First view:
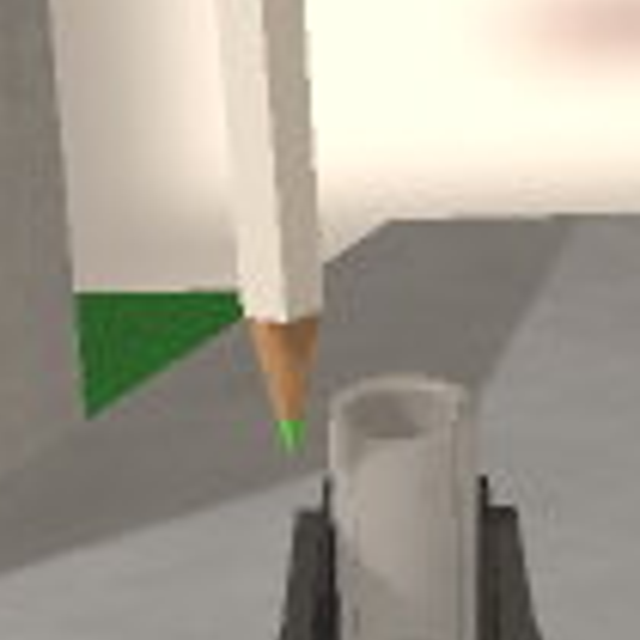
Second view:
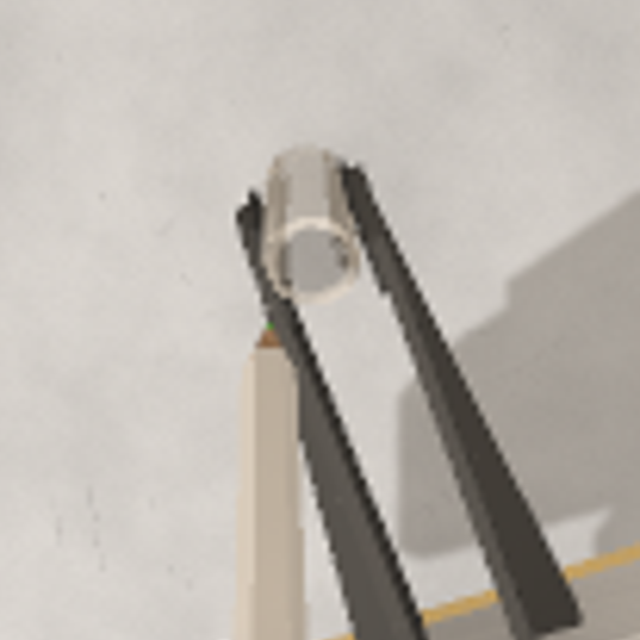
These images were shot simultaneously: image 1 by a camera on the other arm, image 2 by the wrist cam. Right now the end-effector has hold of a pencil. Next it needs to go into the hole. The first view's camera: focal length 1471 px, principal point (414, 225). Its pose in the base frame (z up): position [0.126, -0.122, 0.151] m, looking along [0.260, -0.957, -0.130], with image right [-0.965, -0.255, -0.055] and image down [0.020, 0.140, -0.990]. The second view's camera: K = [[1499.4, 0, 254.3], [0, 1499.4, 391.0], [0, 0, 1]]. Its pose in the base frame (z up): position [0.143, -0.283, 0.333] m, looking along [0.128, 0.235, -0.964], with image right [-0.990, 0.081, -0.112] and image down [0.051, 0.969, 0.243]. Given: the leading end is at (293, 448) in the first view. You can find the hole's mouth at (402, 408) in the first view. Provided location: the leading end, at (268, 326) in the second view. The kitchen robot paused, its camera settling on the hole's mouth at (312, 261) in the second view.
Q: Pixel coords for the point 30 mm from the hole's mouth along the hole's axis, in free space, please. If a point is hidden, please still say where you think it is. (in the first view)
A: (394, 93)

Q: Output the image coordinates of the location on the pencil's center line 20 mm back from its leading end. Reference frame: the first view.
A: (277, 238)

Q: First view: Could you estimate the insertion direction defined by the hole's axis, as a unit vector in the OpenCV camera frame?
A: [0.02, 0.94, 0.35]

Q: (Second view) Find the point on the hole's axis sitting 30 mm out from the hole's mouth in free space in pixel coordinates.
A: (319, 346)

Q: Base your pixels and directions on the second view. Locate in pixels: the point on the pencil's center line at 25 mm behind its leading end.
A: (268, 407)

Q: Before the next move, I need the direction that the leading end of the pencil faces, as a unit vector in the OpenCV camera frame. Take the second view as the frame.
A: [0.00, -0.47, 0.88]

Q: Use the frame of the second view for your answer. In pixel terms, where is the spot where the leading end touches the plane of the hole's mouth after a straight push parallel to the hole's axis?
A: (268, 325)

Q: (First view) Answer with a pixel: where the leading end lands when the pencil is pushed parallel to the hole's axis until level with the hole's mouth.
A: (294, 450)

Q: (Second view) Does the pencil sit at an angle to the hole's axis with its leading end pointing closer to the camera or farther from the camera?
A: Closer

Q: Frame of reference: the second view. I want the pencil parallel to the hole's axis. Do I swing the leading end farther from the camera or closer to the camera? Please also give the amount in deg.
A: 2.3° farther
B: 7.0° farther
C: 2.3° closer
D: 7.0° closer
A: A

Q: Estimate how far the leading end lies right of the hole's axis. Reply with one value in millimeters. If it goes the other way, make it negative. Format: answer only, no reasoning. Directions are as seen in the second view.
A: -6.9

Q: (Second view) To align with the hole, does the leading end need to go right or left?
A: Right

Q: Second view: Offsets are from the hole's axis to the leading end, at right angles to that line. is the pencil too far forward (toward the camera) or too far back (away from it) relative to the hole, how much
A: too far back, 9.8 mm

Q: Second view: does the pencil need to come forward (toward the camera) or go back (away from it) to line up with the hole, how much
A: forward, 9.8 mm
